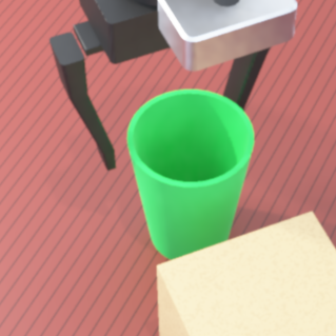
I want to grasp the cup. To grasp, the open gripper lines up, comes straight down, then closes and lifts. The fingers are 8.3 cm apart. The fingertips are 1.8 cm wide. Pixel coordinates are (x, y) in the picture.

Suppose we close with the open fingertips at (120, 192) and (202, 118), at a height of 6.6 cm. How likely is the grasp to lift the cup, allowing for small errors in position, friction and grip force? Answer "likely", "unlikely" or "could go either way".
could go either way
